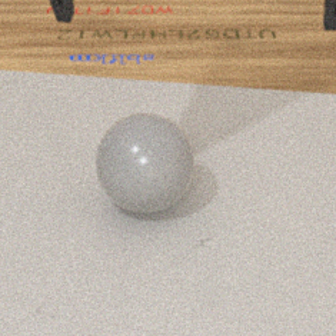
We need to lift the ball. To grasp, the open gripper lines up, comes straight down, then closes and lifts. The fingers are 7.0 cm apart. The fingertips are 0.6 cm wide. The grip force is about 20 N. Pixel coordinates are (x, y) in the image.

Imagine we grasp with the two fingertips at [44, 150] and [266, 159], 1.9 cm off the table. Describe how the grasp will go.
It's held firmly, and lifts cleanly.
